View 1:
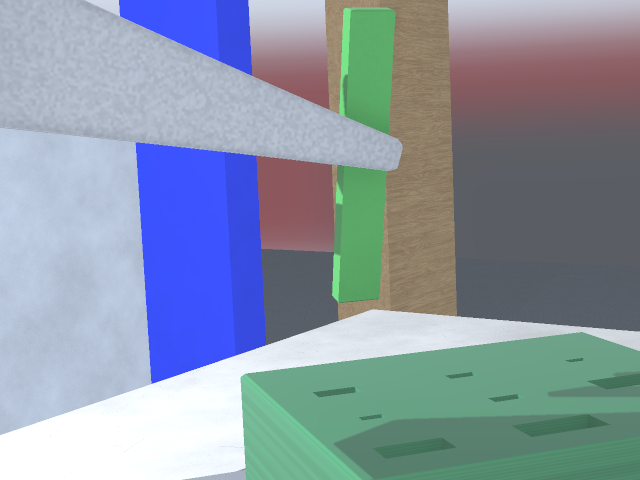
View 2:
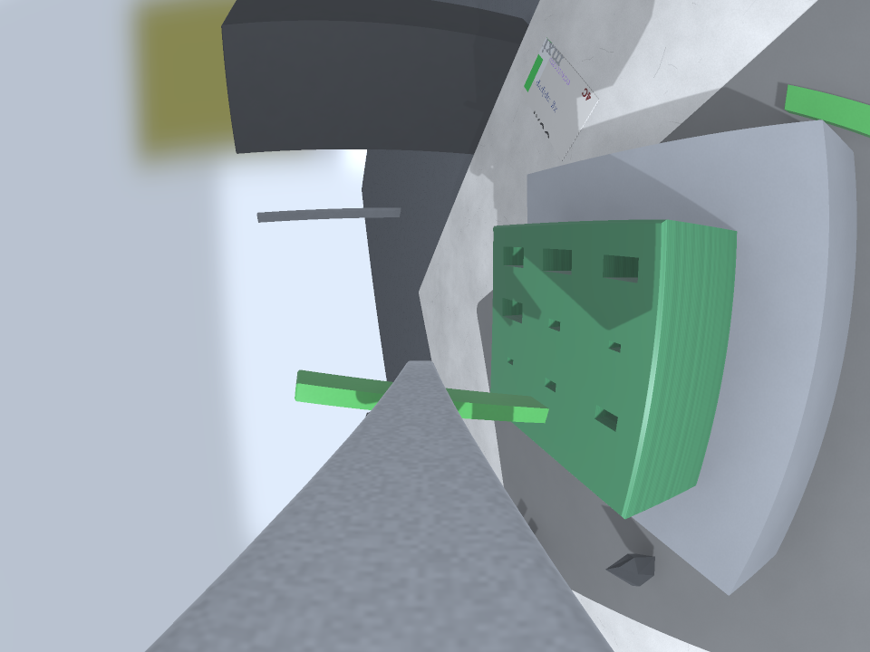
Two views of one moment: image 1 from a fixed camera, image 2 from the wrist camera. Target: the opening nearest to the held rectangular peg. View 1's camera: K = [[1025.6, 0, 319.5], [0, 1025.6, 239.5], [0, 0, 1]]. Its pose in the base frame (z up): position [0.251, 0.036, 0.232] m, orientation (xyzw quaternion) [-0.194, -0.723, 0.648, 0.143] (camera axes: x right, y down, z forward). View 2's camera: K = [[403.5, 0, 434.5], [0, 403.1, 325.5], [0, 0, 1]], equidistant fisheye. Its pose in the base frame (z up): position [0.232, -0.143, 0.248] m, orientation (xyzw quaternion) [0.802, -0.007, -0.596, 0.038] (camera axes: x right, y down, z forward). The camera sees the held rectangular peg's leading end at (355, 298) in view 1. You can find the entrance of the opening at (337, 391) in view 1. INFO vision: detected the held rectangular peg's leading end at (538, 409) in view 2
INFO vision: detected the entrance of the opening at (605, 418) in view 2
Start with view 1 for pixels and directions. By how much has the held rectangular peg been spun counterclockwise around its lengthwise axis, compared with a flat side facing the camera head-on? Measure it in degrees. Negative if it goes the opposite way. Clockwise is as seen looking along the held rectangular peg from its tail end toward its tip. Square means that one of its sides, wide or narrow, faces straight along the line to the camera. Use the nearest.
22

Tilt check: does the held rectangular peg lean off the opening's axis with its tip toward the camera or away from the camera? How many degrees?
12° away

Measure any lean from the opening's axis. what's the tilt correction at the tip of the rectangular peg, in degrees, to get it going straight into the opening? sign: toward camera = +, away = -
+12°

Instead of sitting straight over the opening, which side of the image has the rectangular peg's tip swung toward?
Left

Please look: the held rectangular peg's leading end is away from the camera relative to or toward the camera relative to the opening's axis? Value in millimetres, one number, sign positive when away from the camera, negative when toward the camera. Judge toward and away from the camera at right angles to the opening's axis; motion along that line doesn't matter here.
-4

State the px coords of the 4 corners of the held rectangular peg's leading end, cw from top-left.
(334, 297), (371, 293), (377, 299), (339, 303)

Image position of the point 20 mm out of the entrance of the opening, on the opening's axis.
(333, 312)

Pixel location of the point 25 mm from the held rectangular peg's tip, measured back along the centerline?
(360, 198)

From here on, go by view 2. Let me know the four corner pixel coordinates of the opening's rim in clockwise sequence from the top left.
(596, 404), (618, 417), (615, 431), (594, 418)

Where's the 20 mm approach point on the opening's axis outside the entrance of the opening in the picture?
(554, 430)

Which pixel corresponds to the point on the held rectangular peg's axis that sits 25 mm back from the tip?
(461, 403)

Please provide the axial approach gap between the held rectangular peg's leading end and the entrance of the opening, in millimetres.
24

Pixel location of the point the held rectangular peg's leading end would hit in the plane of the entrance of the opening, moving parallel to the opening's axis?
(601, 396)

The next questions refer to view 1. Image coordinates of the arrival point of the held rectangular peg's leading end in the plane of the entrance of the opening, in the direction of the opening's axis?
(359, 395)
